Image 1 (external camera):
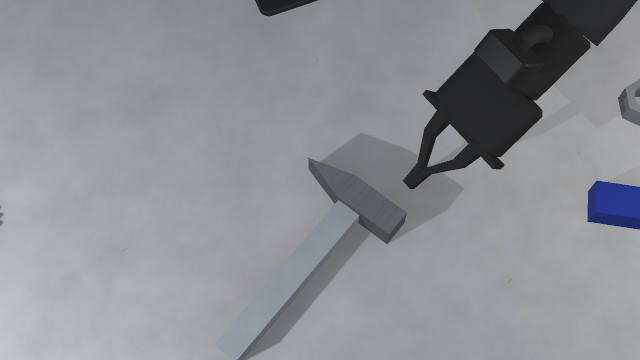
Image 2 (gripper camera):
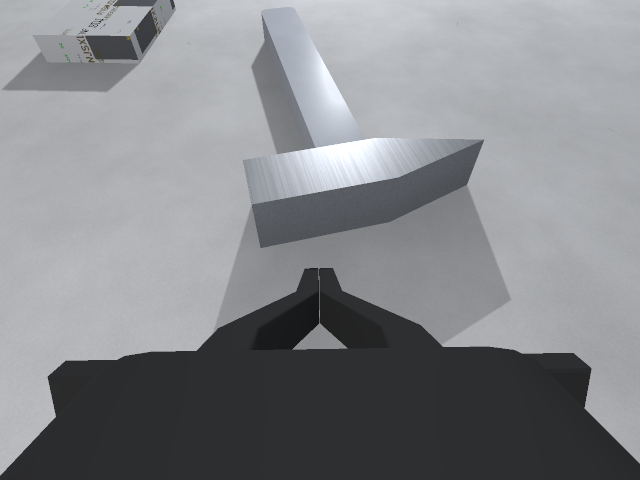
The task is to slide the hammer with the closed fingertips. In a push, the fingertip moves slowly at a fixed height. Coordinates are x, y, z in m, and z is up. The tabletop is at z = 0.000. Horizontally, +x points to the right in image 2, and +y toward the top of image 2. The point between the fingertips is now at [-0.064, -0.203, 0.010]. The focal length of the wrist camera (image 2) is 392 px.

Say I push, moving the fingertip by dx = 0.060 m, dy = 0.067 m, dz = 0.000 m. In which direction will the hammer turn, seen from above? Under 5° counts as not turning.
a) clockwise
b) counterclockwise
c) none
b

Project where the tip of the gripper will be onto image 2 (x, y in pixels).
[446, 161]

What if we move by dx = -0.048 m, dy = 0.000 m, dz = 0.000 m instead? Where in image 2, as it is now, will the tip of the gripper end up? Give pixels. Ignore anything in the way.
[185, 283]
